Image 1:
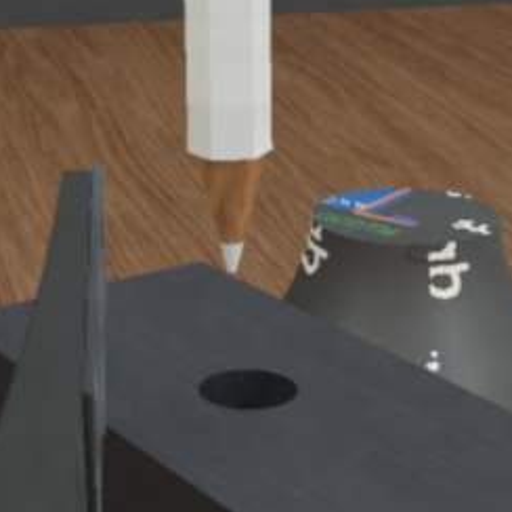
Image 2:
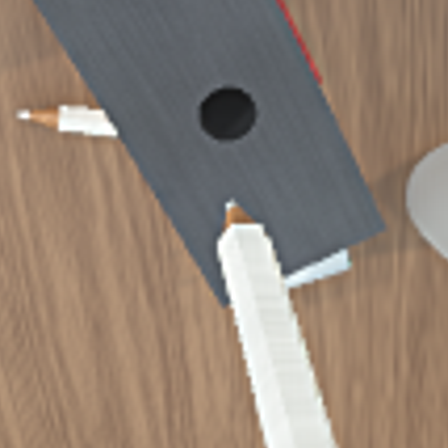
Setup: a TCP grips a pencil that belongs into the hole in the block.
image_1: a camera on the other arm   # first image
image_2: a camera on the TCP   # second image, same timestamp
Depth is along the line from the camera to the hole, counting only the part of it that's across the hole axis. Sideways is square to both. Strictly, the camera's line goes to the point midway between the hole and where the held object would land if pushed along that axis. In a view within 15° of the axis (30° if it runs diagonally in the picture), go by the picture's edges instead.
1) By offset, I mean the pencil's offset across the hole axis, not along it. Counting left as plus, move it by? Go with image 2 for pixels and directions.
-3.9 mm
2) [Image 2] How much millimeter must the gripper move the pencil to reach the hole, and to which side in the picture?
3.9 mm to the right
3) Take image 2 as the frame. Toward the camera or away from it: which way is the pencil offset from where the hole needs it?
Away
